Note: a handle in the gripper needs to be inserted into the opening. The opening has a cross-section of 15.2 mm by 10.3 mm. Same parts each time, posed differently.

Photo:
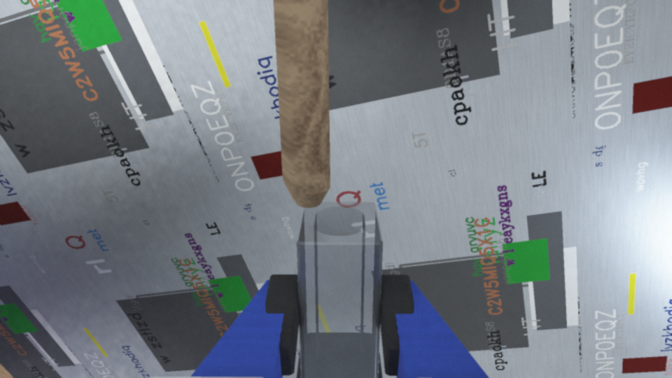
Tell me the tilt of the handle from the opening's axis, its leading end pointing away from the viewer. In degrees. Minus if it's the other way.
2
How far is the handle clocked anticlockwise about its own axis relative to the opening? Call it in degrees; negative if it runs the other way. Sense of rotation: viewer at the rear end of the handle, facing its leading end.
22
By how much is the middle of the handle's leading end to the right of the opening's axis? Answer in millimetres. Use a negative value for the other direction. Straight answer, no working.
-7
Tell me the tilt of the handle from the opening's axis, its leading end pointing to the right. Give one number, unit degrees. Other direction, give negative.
0
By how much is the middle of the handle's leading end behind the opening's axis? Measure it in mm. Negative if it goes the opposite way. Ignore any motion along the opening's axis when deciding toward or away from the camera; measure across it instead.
3
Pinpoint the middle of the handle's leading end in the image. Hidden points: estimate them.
(306, 200)
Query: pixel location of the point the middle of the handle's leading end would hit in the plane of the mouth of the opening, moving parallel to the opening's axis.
(307, 215)

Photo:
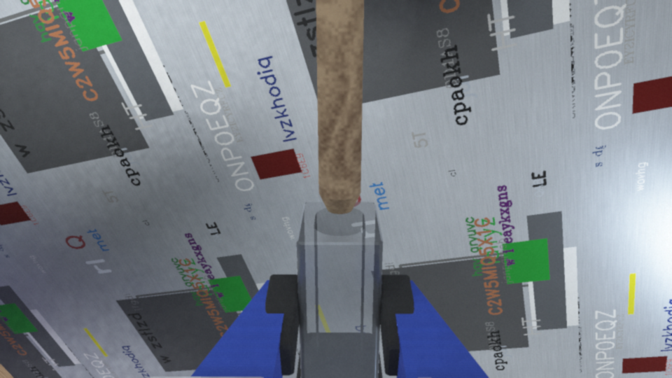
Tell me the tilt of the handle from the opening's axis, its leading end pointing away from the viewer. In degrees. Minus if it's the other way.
0
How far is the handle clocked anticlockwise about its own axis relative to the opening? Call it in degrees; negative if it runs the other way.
0
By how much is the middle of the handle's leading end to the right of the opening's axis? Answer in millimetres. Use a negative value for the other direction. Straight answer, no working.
0
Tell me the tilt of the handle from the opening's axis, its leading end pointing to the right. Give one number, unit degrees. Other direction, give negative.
0
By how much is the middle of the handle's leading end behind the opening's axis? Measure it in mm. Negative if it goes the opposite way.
0
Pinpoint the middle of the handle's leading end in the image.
(339, 206)
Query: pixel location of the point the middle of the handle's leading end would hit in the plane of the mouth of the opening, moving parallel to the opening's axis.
(339, 220)
